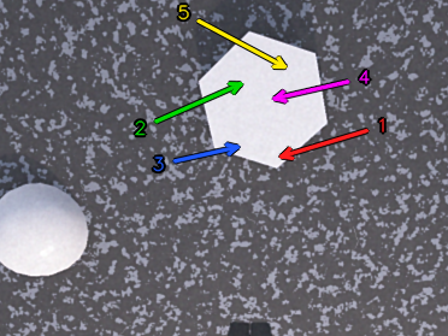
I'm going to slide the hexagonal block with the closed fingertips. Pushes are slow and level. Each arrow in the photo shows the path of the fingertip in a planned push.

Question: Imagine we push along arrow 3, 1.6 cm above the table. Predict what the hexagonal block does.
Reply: It slides, and turns counterclockwise by about 15° (seen from above).
